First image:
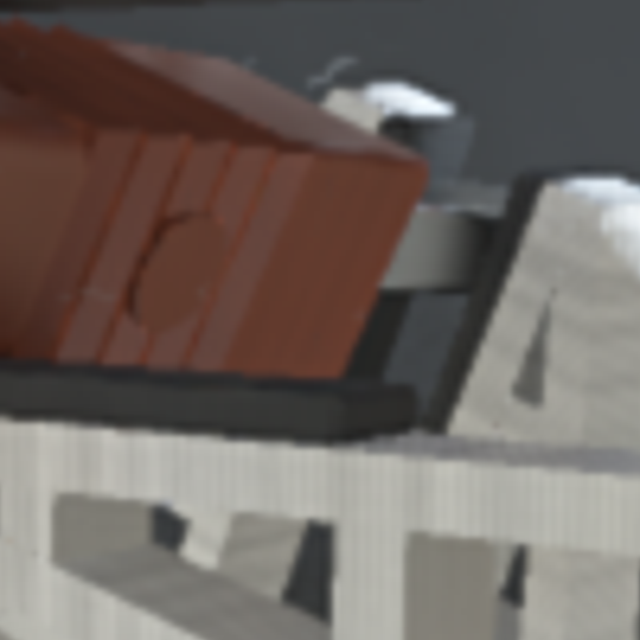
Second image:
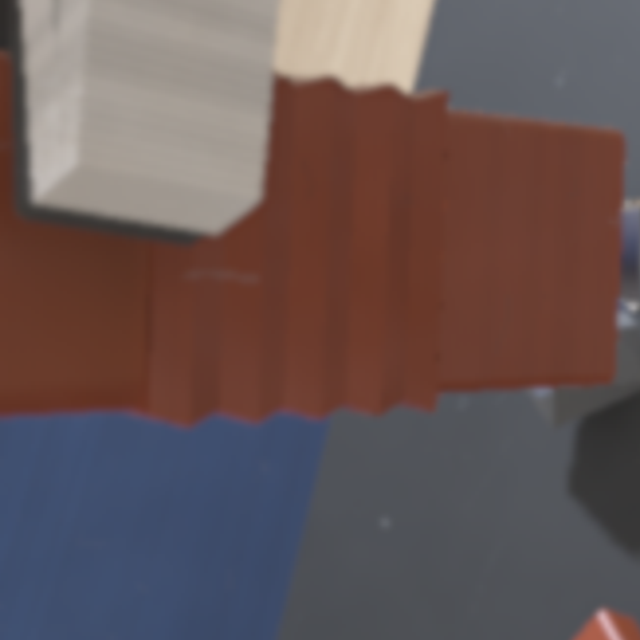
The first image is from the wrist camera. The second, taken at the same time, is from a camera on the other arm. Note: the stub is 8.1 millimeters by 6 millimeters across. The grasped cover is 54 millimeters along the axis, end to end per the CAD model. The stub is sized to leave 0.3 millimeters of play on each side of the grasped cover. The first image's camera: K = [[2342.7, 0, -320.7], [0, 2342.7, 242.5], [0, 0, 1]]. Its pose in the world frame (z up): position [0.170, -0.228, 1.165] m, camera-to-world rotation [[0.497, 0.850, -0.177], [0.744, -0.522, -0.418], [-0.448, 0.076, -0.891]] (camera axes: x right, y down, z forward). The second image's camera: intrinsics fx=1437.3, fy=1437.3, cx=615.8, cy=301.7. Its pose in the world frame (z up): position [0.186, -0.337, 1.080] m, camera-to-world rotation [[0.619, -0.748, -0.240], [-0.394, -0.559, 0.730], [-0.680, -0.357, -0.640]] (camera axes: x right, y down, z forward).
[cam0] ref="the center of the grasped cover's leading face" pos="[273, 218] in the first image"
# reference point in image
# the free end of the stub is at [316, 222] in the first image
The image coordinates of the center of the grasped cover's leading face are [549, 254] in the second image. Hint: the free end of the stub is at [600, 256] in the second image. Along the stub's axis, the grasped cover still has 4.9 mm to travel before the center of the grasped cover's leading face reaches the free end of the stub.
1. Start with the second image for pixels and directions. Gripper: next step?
Roll the grasped cover 3 degrees counterclockwise, as seen from its back end. Then slide it straight on.
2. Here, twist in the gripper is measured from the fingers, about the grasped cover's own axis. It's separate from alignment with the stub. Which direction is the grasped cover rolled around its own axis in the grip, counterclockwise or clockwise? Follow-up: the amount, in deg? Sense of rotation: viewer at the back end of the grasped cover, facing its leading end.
Clockwise, 24 degrees
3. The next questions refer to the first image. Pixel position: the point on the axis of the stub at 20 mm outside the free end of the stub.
[129, 205]
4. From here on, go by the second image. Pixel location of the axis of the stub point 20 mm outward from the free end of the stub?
[369, 247]
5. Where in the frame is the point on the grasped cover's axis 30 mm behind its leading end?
[143, 239]
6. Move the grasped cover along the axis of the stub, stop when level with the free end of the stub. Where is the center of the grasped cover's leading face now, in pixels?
[600, 256]
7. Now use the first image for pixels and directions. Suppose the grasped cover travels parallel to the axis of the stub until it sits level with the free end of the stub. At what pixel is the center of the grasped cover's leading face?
[316, 222]
